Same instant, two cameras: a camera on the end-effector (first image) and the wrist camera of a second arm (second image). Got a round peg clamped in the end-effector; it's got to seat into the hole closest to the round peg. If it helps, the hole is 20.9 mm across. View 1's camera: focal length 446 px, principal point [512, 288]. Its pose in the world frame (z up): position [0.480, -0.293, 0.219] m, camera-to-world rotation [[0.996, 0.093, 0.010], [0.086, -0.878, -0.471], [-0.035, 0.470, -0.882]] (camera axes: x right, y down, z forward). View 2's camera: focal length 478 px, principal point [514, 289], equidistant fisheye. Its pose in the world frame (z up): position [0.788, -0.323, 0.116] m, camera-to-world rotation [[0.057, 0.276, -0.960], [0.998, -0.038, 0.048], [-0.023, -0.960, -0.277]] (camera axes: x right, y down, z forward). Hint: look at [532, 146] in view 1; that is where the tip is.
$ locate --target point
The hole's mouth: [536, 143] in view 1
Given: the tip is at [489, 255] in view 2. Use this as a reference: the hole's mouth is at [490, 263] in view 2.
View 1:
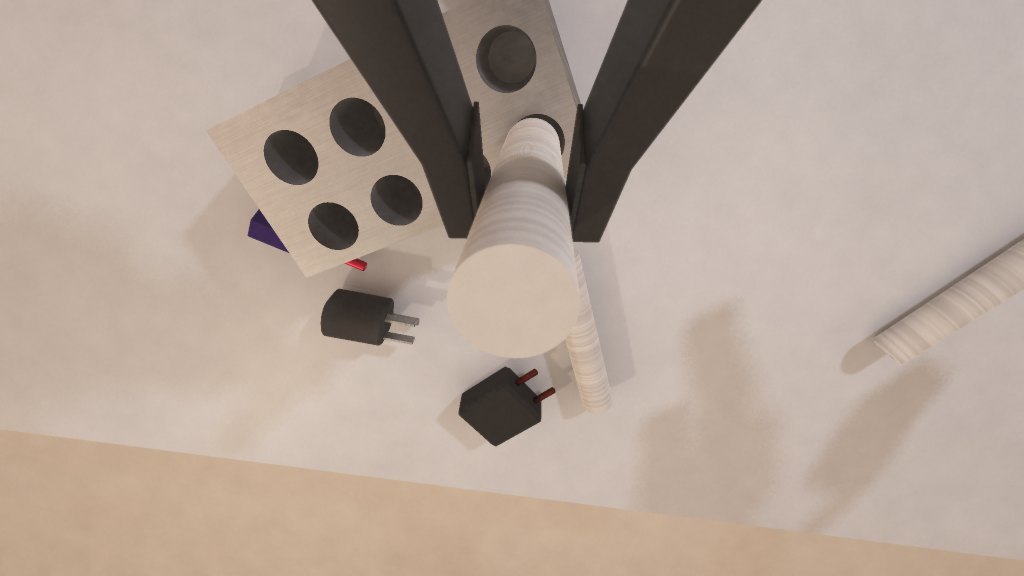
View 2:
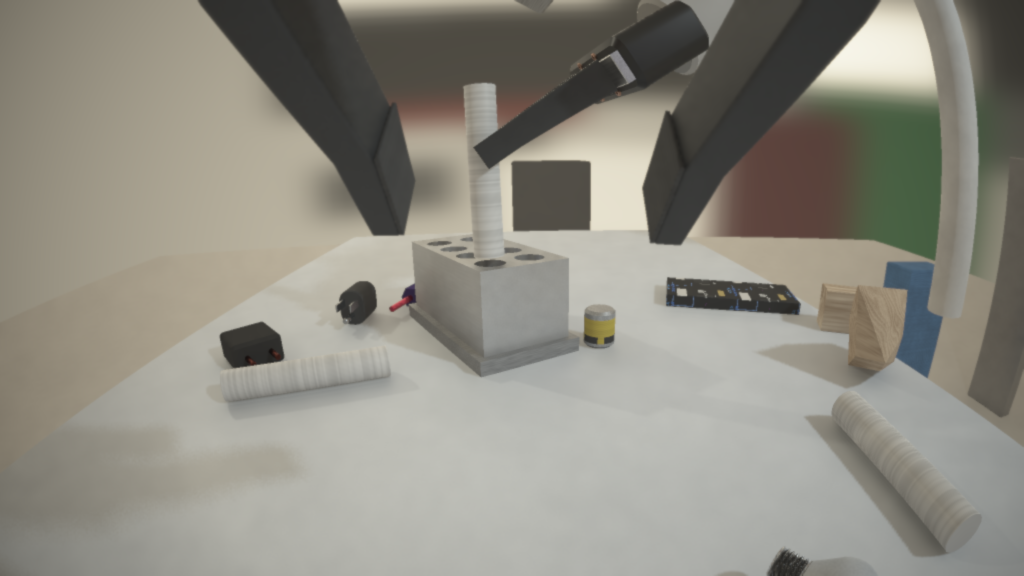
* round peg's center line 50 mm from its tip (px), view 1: [527, 187]
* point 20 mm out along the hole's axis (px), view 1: [537, 154]
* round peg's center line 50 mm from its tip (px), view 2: [484, 178]
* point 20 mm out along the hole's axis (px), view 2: [489, 232]
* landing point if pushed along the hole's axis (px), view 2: [489, 262]
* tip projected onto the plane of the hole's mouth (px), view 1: [532, 144]
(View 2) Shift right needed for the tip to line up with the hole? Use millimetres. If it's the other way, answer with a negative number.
0.5
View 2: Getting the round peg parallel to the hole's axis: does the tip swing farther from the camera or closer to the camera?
farther
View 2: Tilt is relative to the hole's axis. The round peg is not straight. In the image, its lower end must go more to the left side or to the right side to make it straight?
left
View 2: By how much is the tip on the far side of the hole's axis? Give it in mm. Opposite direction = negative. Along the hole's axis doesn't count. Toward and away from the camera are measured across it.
1.7
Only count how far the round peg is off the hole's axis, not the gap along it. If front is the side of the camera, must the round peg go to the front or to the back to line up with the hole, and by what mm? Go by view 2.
To the front, 1.7 mm.
